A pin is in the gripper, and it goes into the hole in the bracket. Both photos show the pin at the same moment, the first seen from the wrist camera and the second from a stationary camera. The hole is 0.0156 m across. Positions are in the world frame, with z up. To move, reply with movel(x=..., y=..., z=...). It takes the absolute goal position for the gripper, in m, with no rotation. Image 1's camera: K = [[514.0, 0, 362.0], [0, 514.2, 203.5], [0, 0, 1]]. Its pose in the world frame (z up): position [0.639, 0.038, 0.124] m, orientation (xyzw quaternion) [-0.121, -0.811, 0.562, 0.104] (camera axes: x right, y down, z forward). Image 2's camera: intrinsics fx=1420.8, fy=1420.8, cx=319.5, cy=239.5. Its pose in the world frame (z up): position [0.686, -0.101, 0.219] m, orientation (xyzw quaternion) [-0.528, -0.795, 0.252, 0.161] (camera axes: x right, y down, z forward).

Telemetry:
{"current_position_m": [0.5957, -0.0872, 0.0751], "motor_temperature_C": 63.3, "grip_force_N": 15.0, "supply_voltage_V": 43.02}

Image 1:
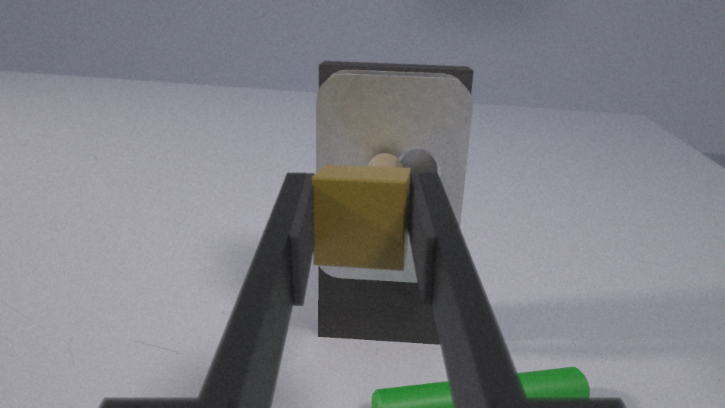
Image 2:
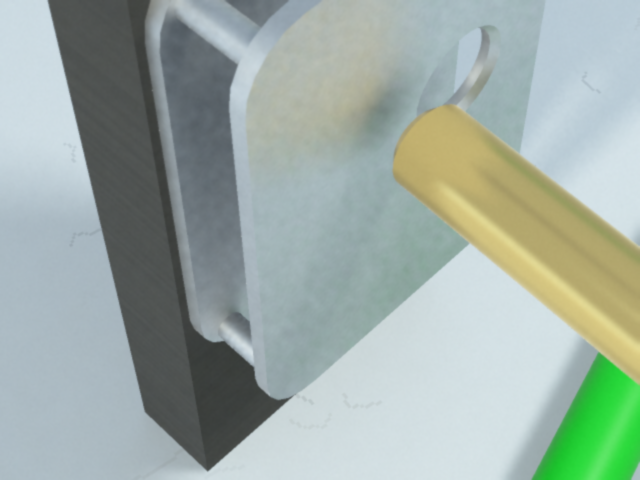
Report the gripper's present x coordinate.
0.5957

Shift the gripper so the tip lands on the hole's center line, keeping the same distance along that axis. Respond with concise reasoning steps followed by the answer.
Now at [0.5957, -0.0872, 0.0751]
Move by [-0.0115, 0.0046, -0.0013]
x: 0.5957 - 0.0115 = 0.5842
y: -0.0872 + 0.0046 = -0.0826
z: 0.0751 - 0.0013 = 0.0738
Answer: movel(x=0.5842, y=-0.0826, z=0.0738)
